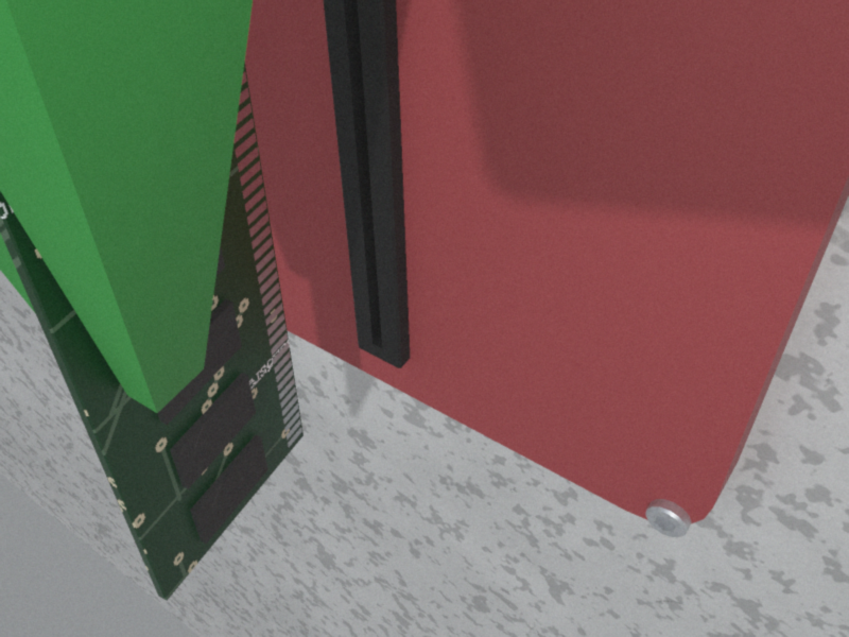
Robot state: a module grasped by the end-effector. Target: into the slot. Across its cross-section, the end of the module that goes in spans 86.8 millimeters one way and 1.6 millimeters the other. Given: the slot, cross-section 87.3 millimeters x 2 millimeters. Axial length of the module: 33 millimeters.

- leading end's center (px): (267, 227)
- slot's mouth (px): (361, 141)
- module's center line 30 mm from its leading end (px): (97, 391)
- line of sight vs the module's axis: 57°
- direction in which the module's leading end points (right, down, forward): [0.51, -0.64, 0.57]
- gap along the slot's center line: 20.0 mm
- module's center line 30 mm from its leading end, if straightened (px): (89, 389)
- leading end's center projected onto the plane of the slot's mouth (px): (361, 142)

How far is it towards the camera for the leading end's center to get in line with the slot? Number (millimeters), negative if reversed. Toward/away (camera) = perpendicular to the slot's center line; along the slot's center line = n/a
+0.1

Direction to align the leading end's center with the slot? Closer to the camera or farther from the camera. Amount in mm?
closer, 0.1 mm

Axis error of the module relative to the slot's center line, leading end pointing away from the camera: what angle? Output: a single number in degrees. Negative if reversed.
+3

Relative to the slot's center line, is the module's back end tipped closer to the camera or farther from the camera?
closer

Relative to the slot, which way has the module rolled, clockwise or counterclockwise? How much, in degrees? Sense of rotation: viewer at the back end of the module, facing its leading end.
0°

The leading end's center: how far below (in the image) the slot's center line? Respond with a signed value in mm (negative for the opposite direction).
+0.1
